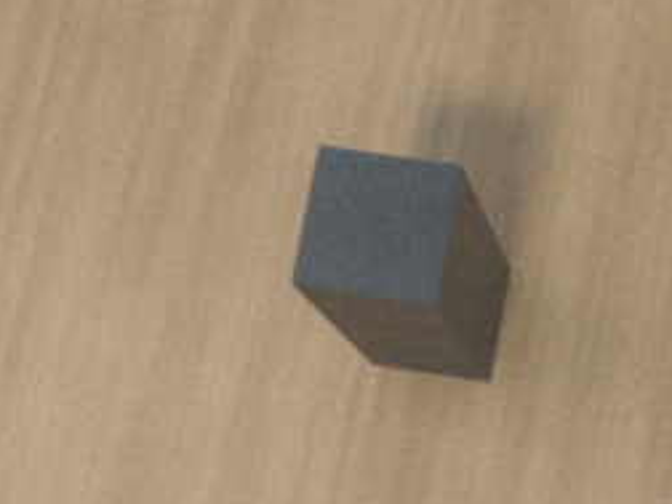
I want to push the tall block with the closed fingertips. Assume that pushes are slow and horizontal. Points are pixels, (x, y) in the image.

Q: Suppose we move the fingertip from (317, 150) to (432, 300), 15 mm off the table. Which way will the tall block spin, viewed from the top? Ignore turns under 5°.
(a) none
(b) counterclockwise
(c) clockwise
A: a
